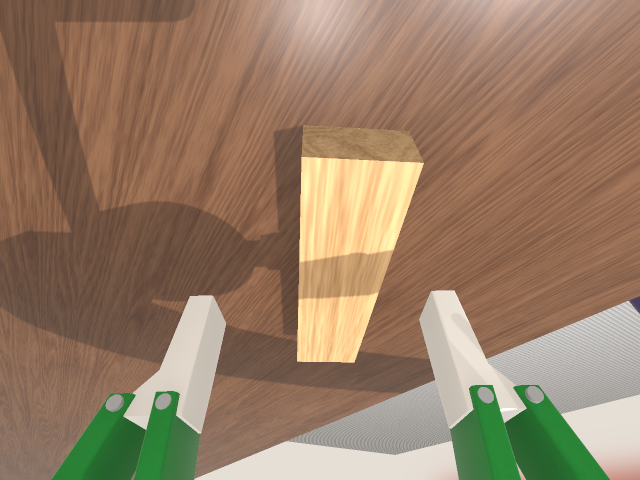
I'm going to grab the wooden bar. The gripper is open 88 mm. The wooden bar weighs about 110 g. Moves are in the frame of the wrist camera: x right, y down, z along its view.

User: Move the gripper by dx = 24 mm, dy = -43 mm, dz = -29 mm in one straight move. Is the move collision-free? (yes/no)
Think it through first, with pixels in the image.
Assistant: Path of the gripper's tip: (322, 308) to (393, 200)
Height above the table: 50 mm to 40 mm
Nothing is in the way.
Answer: yes

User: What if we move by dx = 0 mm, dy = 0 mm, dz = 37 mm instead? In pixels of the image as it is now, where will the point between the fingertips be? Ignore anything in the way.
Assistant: (321, 293)

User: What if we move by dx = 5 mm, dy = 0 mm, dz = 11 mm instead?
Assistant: (332, 303)
